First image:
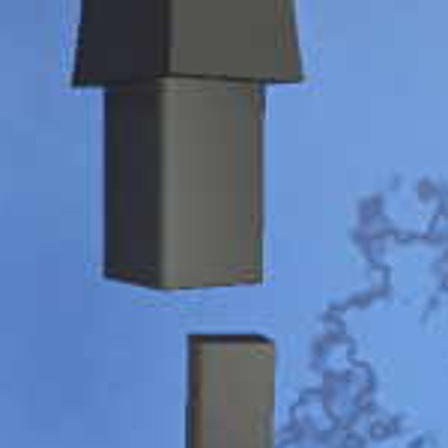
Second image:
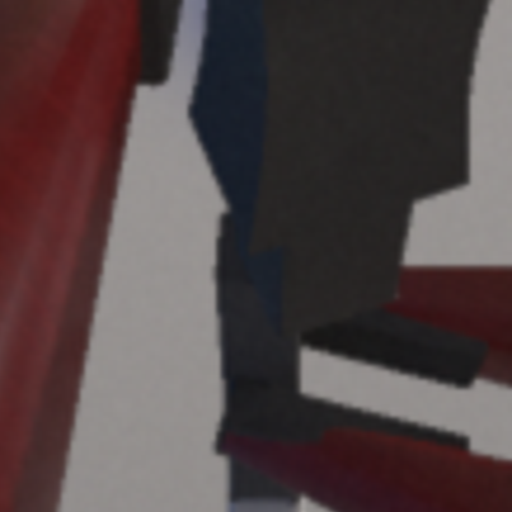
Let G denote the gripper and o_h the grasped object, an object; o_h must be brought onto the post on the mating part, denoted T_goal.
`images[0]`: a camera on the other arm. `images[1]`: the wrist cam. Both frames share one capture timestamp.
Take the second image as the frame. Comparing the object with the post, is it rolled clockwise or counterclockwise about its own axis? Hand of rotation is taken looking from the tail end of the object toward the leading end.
counterclockwise
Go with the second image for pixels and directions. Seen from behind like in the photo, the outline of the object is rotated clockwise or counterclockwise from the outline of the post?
counterclockwise
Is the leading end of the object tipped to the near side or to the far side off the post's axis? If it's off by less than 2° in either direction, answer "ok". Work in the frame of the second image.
ok
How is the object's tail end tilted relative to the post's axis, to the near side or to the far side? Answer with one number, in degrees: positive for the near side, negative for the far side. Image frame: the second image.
1.1
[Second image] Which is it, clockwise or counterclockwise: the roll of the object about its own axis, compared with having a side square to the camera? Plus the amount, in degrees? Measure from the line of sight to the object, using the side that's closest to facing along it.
counterclockwise, 27.2°
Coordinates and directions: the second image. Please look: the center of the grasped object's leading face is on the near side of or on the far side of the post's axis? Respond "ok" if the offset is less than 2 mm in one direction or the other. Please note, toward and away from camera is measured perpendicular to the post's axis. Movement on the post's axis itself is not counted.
near side
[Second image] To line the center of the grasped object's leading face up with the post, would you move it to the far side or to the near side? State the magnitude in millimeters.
far side, 7.8 mm
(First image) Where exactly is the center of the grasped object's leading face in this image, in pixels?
(181, 281)
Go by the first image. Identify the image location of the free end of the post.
(230, 338)
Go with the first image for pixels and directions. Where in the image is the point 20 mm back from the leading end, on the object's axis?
(182, 116)
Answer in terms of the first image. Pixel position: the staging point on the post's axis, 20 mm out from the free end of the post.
(233, 184)
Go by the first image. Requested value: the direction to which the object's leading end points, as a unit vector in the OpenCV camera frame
[0.00, 0.95, 0.31]
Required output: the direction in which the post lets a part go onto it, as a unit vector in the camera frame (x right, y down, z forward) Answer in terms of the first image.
[-0.01, 0.96, 0.27]
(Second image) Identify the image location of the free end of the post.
(259, 247)
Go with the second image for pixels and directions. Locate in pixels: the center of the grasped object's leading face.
(314, 268)
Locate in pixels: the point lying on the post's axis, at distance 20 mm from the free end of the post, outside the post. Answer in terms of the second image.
(256, 151)
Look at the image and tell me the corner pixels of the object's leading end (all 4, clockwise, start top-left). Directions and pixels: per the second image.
(231, 235), (348, 198), (399, 300), (277, 341)
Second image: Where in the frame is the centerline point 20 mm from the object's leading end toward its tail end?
(324, 171)
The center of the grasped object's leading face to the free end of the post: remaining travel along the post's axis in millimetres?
8.0 mm
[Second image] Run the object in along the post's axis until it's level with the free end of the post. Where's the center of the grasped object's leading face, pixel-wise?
(313, 303)
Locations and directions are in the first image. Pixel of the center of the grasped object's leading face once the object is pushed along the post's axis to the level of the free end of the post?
(180, 345)
